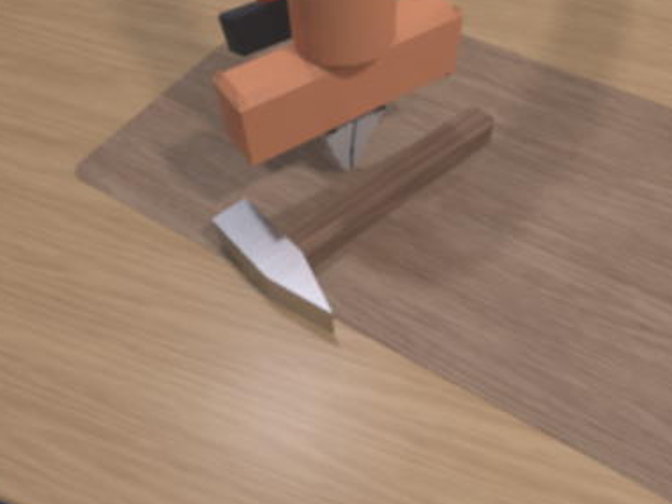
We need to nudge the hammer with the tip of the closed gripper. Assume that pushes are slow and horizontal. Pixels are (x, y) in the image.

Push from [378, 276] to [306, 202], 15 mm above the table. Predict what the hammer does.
It slides, and turns counterclockwise by about 40° (seen from above).
